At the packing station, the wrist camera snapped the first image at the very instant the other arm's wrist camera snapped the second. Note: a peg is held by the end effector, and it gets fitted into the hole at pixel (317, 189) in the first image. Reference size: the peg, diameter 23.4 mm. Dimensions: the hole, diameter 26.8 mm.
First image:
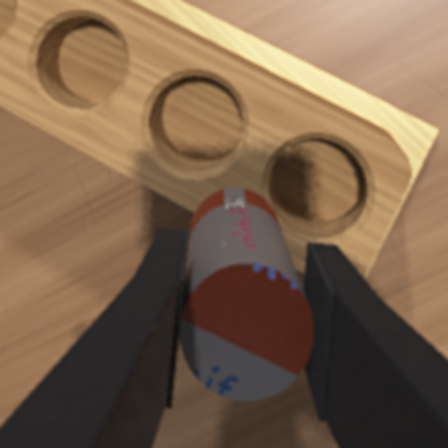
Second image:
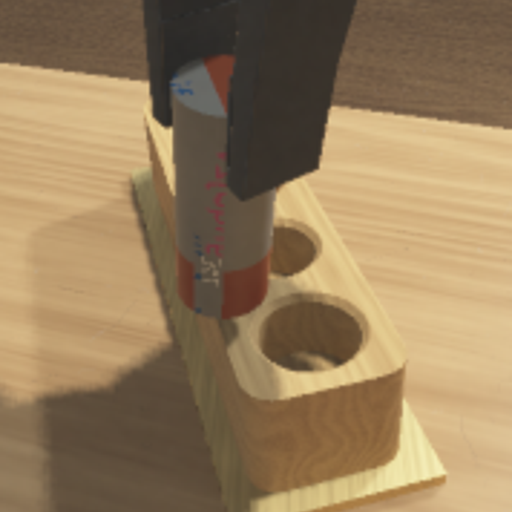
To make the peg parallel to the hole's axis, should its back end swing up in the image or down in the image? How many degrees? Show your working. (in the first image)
Tip at (234, 232)
50 mm back along its center line: (244, 309)
If it were straight, that would be at (203, 305)
The difference has a component of 3.4 px down in the image
At about 5.48 px/mm, that's 3.4 / 5.48 = 0.6 mm
Its back end leans asin(0.6 / 50) = 1° that way, so its tip points up in the image
Answer: up, 1°

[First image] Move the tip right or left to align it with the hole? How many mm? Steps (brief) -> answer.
Tip at (234, 232), hole at (317, 189)
Gap along the axis ≈ 8.1 mm
Pushed straight in, it lands at (238, 224)
Its miss has a component of 79.5 px left
Scale that way ≈ 3.71 px/mm
Offset = 79.5 / 3.71 = 21.4 mm
Answer: right, 21.4 mm

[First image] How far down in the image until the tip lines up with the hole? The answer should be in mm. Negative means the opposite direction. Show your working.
Tip at (234, 232), hole at (317, 189)
Gap along the axis ≈ 8.1 mm
Pushed straight in, it lands at (238, 224)
Its miss has a component of 37.7 px down in the image
Scale that way ≈ 3.78 px/mm
Offset = 37.7 / 3.78 = 10.0 mm
Answer: -10.0

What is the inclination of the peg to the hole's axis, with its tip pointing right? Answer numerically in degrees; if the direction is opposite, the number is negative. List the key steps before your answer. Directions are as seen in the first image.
Tip at (234, 232)
50 mm back along its center line: (244, 309)
If it were straight, that would be at (203, 305)
The difference has a component of 40.6 px right
At about 5.28 px/mm, that's 40.6 / 5.28 = 7.7 mm
Its back end leans asin(7.7 / 50) = 9° that way, so its tip points left
Answer: -9
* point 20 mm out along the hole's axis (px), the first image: (317, 207)
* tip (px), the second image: (222, 284)
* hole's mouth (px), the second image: (309, 330)
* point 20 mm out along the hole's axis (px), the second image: (308, 267)
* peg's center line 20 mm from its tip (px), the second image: (224, 226)
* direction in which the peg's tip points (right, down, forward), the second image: [-0.07, 0.73, 0.68]
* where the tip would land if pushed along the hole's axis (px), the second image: (224, 309)

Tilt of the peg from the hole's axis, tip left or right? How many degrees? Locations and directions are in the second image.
left, 5°
